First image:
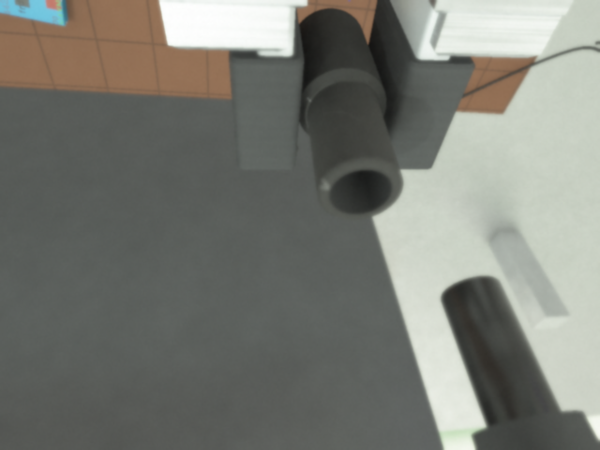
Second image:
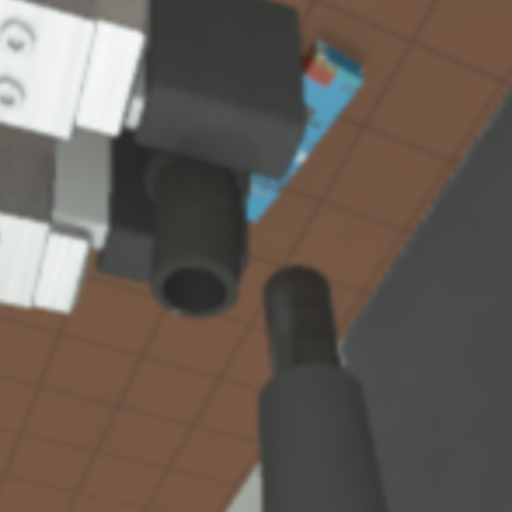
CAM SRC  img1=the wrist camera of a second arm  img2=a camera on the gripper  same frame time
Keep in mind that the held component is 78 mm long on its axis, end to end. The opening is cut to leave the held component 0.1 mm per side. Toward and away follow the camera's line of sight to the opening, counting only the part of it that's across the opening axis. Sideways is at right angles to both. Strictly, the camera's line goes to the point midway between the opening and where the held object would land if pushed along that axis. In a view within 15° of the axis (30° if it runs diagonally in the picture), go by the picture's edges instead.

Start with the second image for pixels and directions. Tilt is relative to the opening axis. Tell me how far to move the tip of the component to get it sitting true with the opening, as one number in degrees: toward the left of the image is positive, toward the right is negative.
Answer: -4°
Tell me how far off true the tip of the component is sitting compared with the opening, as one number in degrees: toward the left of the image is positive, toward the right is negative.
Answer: 4°
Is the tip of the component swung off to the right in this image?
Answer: No.
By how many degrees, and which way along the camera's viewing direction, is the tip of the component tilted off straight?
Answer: 3° away from the camera
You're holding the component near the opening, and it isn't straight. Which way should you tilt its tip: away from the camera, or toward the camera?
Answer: toward
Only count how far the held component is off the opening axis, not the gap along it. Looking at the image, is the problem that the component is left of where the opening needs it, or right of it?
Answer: It's right of it.
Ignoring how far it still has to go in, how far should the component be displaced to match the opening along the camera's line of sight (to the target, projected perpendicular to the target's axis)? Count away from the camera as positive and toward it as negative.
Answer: +11.9 mm
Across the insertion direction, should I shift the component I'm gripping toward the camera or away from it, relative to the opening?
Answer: I should shift it away from the camera.
